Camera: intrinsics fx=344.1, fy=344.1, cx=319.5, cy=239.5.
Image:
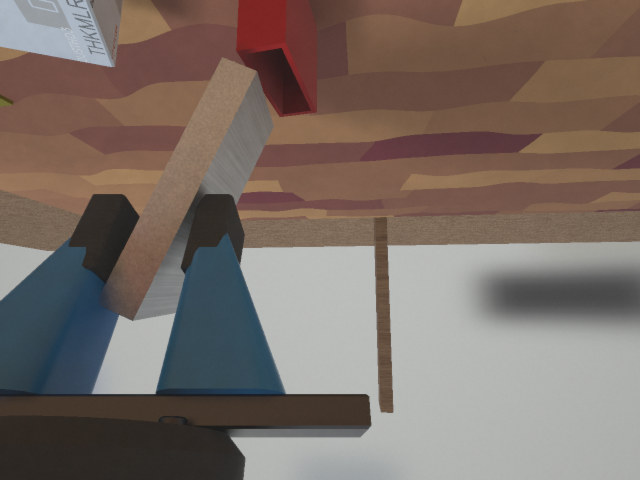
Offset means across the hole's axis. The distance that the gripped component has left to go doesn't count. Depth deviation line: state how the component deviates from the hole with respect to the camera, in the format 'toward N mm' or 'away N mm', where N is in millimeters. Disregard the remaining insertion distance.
toward 2.3 mm
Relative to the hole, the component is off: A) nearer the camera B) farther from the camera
A
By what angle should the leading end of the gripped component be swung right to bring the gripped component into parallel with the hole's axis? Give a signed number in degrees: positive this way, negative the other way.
-23
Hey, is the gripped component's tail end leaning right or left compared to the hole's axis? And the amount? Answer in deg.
Left, 23°
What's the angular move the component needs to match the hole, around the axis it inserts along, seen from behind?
13 degrees counterclockwise
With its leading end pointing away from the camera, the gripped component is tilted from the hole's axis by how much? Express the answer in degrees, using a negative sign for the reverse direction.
-7
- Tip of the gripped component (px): x=252, y=96
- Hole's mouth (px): x=282, y=86
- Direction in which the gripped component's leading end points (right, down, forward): [0.40, -0.91, 0.12]
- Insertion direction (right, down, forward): [0.00, -0.98, 0.18]
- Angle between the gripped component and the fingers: 36°
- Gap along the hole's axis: 6.2 mm
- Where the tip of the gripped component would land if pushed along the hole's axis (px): x=252, y=78
